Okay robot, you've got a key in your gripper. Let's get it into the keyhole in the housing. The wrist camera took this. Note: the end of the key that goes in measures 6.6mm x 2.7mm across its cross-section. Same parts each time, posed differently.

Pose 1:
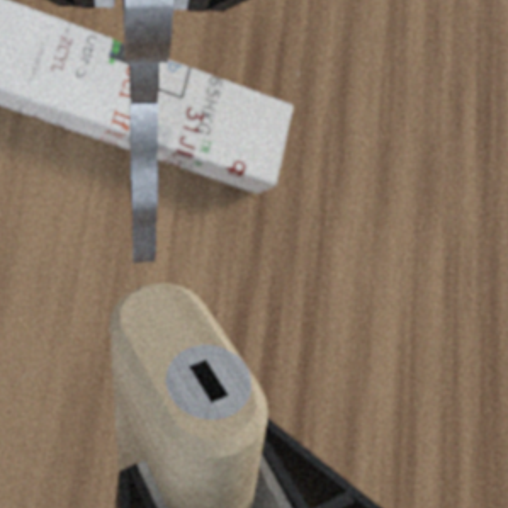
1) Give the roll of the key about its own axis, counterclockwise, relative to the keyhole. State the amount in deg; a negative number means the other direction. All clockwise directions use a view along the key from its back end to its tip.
-22.7
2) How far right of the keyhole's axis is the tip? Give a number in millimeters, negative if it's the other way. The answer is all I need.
-9.1

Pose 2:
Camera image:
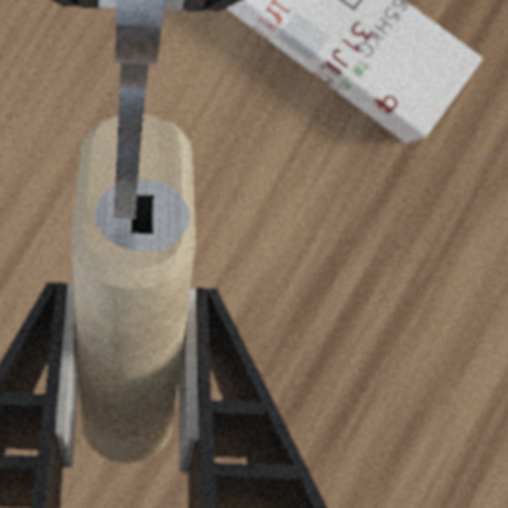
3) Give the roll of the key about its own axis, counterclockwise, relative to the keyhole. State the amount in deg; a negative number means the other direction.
0.0
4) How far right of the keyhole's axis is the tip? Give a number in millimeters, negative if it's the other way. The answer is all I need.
-2.4

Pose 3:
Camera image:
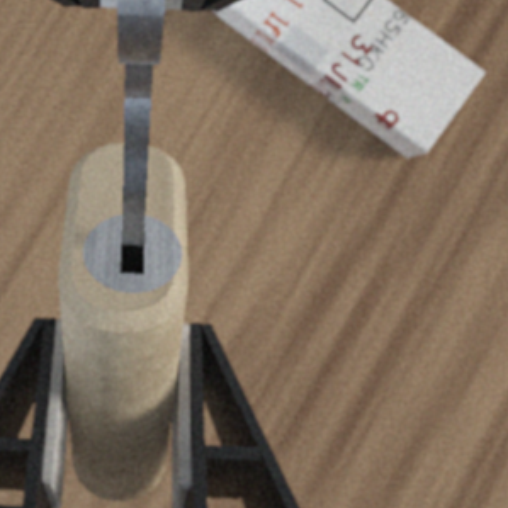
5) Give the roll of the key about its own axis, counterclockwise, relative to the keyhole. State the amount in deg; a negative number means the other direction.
0.0
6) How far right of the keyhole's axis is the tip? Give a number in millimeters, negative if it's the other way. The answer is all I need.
0.0

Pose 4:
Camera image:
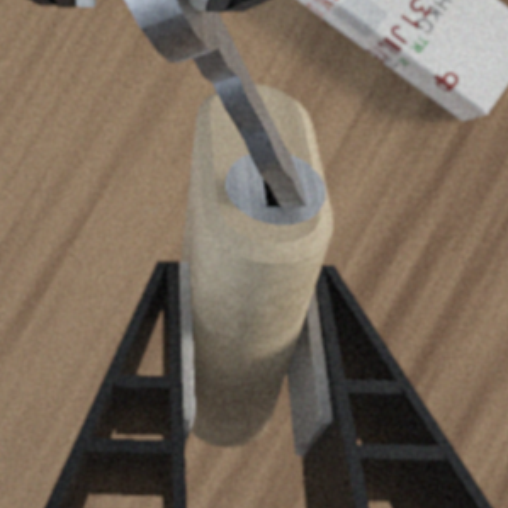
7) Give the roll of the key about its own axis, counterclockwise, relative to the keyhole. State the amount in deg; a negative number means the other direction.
-0.8
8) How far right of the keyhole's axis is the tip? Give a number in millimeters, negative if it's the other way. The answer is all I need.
2.7

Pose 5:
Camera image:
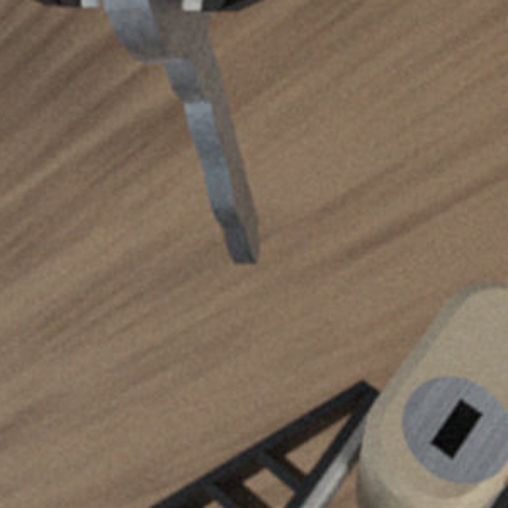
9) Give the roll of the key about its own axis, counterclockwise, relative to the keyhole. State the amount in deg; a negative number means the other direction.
30.4
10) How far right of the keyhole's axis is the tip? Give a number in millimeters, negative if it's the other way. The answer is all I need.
-25.4

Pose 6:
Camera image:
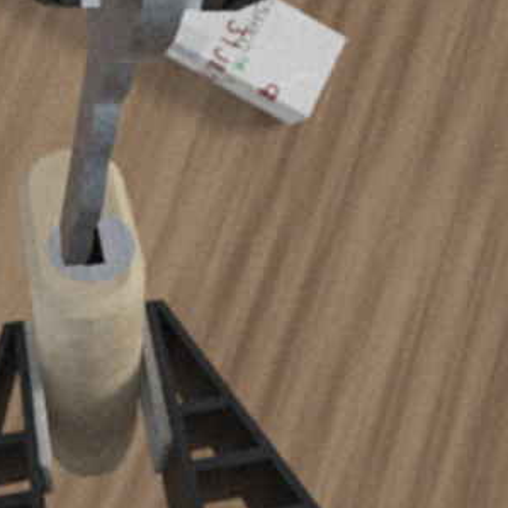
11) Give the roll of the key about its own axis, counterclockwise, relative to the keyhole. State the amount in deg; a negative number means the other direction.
4.1
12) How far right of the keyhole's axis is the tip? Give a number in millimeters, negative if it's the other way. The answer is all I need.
-2.4

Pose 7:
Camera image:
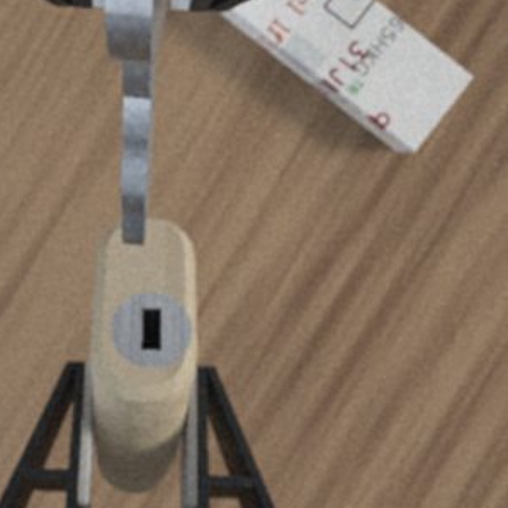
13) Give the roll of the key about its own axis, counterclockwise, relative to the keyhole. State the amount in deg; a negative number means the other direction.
-6.5
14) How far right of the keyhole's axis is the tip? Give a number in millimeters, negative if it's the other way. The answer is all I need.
-3.2

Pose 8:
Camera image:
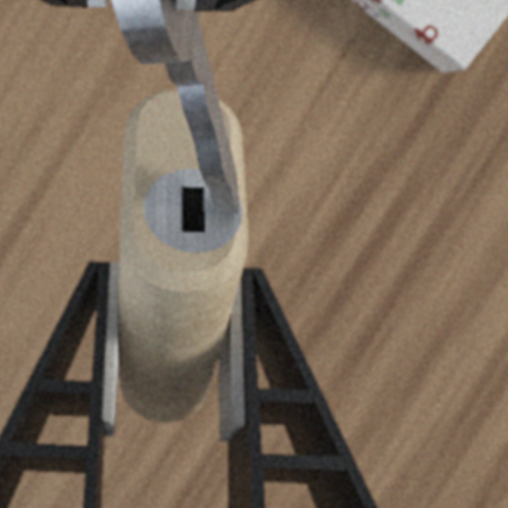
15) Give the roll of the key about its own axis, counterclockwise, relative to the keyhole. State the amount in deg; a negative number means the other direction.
-5.4
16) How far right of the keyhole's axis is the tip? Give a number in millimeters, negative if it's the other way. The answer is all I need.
4.4
